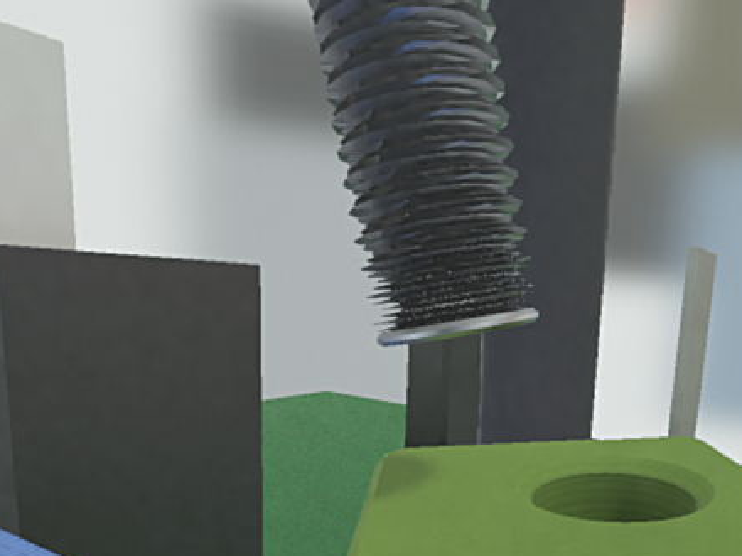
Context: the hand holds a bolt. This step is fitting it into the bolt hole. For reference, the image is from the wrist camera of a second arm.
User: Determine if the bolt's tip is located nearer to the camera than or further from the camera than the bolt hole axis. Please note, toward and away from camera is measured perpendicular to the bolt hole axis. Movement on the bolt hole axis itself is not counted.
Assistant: nearer
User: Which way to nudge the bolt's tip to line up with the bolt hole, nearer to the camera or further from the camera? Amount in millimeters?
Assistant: further, 2 mm
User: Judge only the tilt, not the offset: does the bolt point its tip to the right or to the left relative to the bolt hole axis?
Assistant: right
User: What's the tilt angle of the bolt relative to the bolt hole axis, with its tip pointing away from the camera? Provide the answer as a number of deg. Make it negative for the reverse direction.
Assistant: -3
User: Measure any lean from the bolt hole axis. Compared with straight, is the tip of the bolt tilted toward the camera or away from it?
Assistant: The tip is tilted 3° toward the camera.
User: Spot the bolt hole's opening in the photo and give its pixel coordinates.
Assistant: (613, 484)
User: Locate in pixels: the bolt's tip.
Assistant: (459, 333)
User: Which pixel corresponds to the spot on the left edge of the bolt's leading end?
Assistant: (385, 345)
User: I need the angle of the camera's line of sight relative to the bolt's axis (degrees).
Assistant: 88°
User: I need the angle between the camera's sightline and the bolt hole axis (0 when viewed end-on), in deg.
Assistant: 71°
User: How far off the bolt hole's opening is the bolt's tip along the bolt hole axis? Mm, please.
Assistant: 19 mm
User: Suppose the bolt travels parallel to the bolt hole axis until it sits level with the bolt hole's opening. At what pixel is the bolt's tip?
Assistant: (464, 488)
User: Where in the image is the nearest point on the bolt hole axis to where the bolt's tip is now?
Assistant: (616, 330)
